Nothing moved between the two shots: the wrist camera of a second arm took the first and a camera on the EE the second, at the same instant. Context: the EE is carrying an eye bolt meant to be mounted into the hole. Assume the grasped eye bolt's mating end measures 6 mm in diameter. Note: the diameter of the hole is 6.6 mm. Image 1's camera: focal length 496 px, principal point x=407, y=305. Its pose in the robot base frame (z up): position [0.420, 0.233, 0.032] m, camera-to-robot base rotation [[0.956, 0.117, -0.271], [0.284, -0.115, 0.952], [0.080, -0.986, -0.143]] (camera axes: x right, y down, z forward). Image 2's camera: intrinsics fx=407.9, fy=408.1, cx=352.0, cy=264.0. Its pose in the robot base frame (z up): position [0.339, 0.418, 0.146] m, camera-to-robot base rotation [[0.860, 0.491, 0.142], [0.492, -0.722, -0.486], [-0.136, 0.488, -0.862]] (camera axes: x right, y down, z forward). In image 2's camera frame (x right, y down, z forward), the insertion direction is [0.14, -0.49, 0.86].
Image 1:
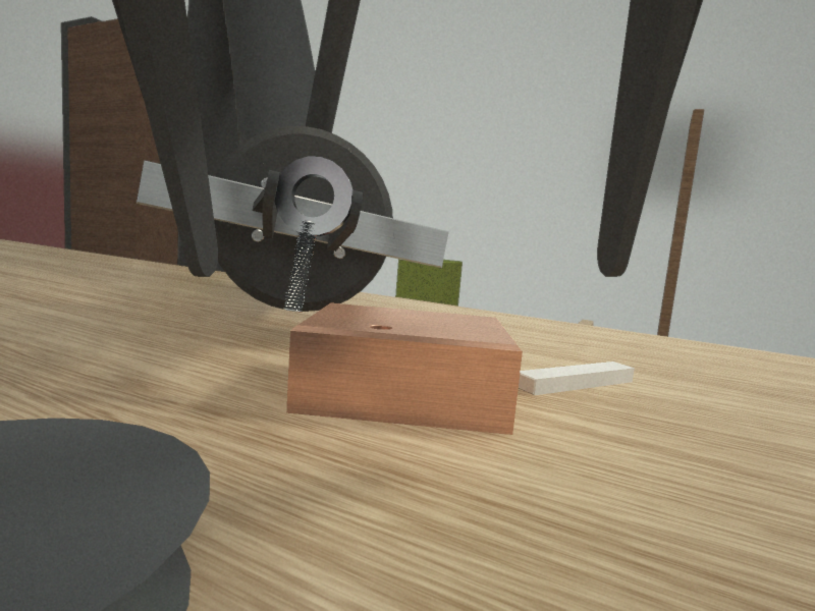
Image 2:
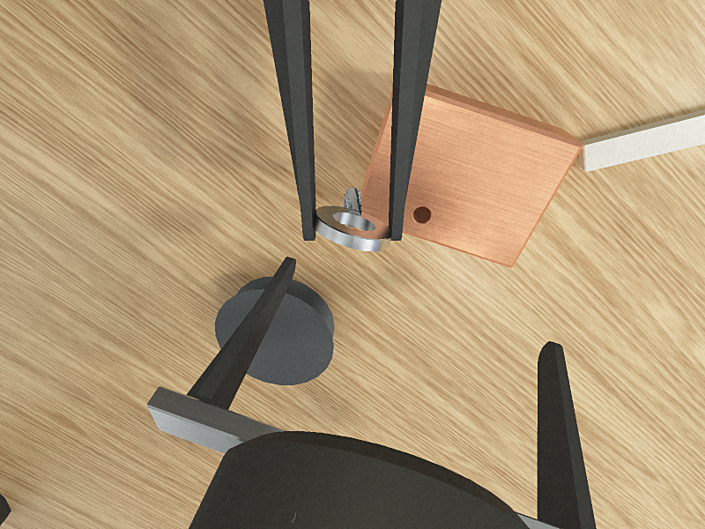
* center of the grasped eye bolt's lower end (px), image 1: x=292, y=310
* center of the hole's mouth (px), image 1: x=380, y=327
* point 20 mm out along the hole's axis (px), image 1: x=385, y=260
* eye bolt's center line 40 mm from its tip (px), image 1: x=317, y=178
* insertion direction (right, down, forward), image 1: [-0.08, 0.99, 0.14]
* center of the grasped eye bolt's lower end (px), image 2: x=352, y=195
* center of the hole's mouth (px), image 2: x=422, y=215
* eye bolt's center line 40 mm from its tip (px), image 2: x=352, y=233
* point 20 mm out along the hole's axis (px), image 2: x=422, y=238
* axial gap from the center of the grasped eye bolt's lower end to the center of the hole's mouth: 2.6 mm
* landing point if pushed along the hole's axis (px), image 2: x=353, y=192
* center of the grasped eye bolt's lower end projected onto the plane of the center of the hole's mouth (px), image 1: x=292, y=319

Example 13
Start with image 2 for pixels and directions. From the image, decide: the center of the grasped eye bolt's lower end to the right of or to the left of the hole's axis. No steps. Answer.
left

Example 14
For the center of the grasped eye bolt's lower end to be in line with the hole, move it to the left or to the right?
right

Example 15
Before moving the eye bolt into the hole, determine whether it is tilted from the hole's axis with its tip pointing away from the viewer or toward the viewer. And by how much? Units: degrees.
away, 6°

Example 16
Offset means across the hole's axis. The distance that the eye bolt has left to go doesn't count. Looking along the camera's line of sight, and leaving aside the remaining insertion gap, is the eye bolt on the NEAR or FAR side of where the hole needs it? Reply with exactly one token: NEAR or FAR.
NEAR

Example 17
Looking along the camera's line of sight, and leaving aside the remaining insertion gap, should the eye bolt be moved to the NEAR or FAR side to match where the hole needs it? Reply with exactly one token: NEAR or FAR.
FAR

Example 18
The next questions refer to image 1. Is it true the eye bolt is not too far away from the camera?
No

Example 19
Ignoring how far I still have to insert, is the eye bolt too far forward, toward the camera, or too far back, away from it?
It's too far back.
